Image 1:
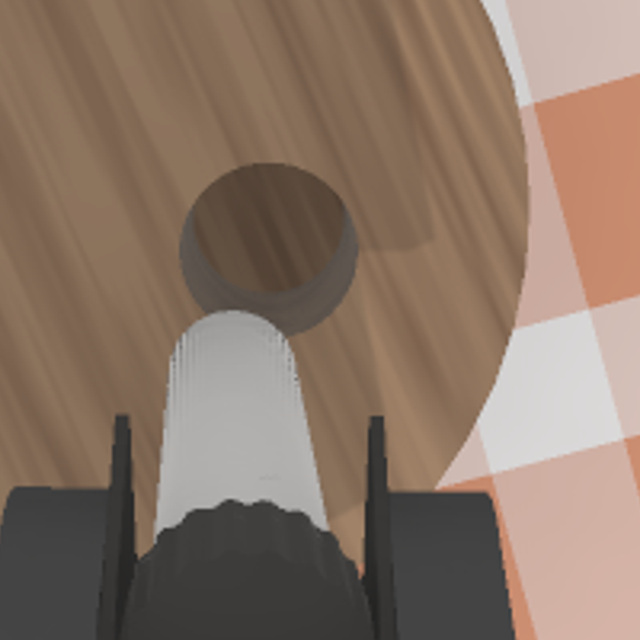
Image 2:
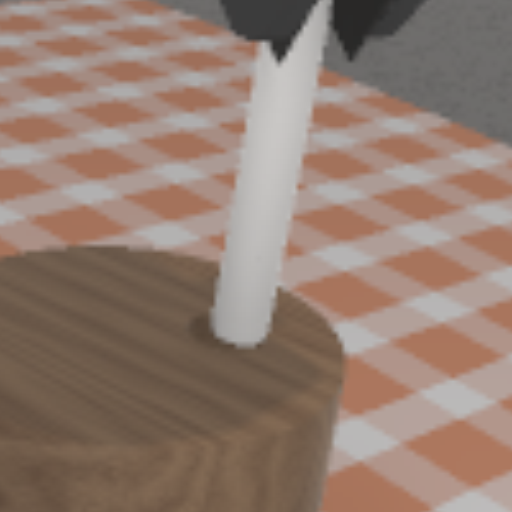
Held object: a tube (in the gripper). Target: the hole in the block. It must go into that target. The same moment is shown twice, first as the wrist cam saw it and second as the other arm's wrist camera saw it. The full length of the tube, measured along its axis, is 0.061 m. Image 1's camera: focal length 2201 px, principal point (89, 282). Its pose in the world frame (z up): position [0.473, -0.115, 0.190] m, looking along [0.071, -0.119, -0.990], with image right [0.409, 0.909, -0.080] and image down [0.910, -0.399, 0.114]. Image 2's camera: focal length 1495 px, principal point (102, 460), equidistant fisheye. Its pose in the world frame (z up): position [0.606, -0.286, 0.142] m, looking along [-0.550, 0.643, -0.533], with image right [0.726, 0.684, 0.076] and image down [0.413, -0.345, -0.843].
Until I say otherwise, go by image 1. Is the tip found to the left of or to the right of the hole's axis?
left
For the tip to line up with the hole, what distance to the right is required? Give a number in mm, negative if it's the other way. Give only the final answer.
2.4
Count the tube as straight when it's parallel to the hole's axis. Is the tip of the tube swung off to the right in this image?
No.
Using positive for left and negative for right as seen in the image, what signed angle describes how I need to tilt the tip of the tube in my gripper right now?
-2°
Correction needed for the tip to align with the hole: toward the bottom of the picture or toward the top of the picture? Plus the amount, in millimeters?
up, 7.7 mm
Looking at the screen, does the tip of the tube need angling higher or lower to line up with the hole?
Lower
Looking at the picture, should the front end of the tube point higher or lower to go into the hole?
lower
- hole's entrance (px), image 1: (268, 251)
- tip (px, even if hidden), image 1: (232, 370)
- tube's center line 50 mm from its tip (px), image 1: (244, 592)
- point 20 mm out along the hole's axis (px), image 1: (268, 284)
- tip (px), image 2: (238, 332)
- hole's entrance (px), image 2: (226, 331)
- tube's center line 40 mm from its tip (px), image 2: (286, 75)
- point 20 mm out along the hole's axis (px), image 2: (242, 210)
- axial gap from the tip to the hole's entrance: 4.1 mm
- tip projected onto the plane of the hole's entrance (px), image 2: (235, 356)
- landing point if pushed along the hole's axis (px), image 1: (233, 361)
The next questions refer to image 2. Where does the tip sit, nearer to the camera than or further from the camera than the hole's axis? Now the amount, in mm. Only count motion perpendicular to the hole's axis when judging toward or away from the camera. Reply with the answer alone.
nearer, 7.8 mm
